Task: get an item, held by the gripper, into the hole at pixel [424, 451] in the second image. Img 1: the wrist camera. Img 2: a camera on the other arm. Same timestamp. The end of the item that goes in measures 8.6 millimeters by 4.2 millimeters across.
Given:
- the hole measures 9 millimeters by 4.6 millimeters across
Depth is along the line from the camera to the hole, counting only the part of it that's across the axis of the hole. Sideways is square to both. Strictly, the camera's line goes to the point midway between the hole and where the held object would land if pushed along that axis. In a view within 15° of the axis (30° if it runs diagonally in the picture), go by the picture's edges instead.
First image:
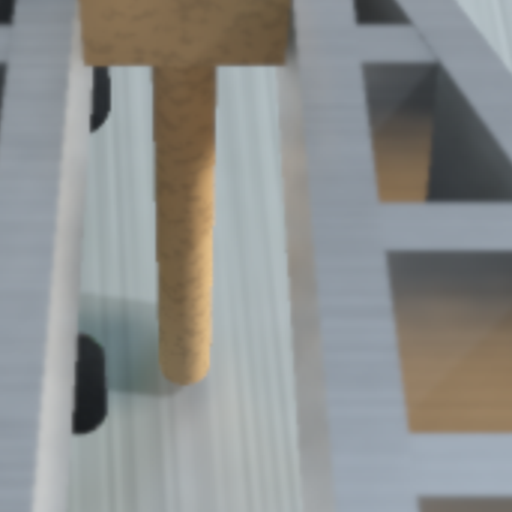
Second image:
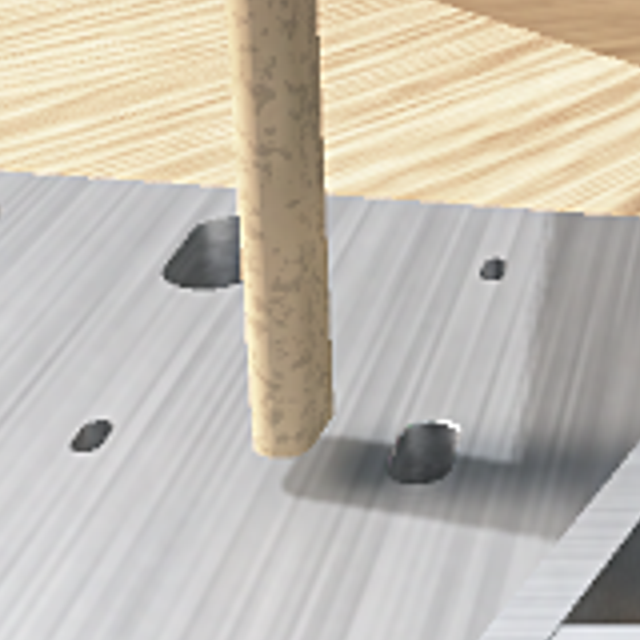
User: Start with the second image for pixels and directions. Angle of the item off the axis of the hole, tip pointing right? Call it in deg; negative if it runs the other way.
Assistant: -1.0
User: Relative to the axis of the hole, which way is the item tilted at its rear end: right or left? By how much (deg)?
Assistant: 1.0° right
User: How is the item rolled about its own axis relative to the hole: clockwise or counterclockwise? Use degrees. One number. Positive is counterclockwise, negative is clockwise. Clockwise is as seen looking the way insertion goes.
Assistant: -3.6
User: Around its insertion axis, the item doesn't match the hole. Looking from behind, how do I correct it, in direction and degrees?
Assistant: Counter-clockwise by 3.6°
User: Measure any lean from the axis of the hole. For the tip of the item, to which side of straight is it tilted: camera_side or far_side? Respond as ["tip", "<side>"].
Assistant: ["tip", "camera_side"]
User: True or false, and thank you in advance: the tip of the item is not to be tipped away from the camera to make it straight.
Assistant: False
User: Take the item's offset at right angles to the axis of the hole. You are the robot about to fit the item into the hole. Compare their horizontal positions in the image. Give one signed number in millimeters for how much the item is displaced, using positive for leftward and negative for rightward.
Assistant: +9 mm
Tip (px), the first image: [184, 336]
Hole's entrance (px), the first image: [77, 383]
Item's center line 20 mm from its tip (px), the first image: [184, 215]
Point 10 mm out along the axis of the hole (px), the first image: [72, 324]
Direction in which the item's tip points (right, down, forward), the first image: [0.00, 0.57, 0.82]
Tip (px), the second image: [294, 429]
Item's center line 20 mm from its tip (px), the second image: [282, 188]
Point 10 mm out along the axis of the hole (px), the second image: [421, 342]
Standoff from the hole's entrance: 0.3 cm
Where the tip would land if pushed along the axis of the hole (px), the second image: [297, 461]
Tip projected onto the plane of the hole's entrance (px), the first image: [184, 353]
